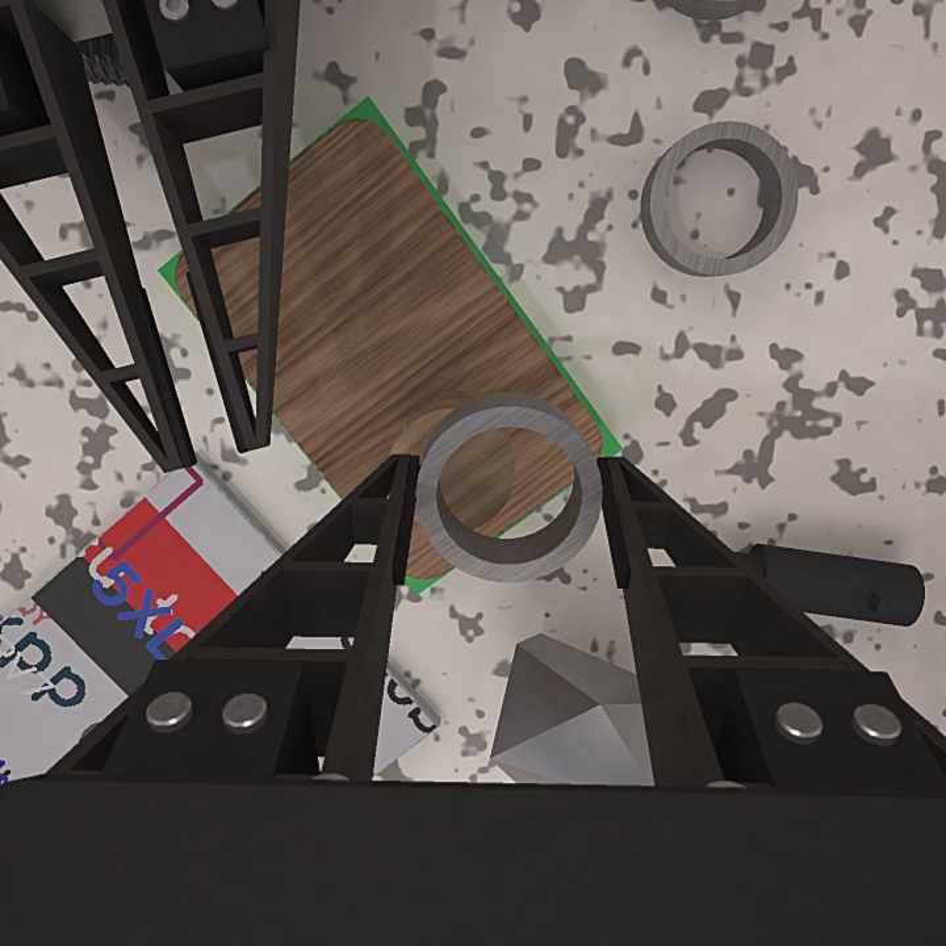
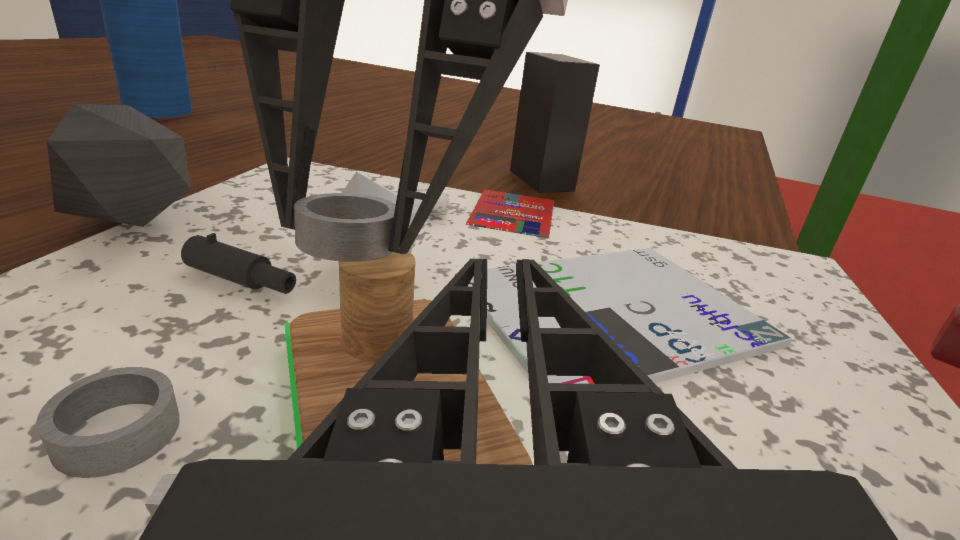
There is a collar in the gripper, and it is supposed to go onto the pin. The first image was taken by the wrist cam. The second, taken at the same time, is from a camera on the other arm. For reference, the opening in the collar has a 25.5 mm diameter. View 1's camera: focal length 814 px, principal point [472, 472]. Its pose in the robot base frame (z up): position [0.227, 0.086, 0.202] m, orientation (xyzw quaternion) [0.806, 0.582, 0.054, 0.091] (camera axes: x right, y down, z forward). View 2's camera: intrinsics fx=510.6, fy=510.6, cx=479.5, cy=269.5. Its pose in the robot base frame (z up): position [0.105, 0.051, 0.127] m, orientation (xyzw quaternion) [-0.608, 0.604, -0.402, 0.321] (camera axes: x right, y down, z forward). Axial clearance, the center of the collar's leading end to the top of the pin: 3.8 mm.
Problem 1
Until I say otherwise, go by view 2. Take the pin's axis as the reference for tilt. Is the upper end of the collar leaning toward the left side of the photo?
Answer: No
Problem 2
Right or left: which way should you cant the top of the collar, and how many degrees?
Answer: Left, 2 degrees
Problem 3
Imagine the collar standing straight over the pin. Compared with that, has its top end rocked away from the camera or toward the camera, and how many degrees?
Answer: Away from the camera, 5 degrees.
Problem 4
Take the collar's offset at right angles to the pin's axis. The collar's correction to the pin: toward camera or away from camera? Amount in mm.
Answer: Toward camera, 4.7 mm.
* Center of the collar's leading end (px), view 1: [506, 476]
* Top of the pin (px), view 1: [451, 471]
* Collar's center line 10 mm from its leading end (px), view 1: [508, 493]
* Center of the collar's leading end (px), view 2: [347, 243]
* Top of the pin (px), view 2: [377, 259]
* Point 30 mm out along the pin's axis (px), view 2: [378, 171]
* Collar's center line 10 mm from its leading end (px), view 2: [348, 213]
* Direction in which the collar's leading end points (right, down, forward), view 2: [-0.11, 0.92, 0.38]
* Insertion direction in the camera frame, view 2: [-0.10, 0.88, 0.47]
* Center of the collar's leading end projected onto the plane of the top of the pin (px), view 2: [348, 253]
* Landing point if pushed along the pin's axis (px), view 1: [506, 471]
